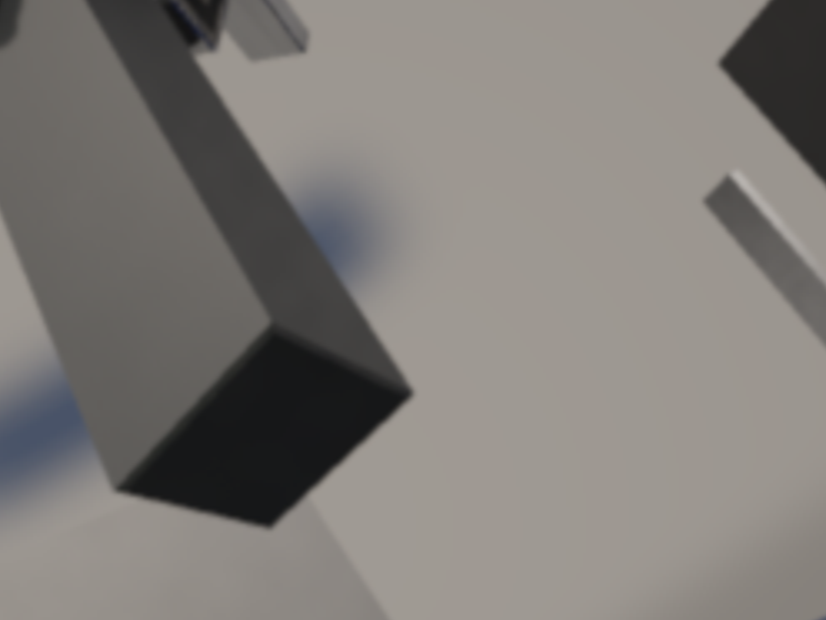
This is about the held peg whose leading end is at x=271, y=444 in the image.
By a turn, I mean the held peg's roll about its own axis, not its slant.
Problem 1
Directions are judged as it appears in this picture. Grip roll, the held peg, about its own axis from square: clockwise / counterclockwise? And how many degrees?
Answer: counterclockwise, 10 degrees

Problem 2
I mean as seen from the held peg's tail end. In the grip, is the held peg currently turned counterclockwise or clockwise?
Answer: clockwise

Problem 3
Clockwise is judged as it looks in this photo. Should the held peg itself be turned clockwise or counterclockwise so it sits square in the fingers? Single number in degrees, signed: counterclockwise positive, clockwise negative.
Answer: -10
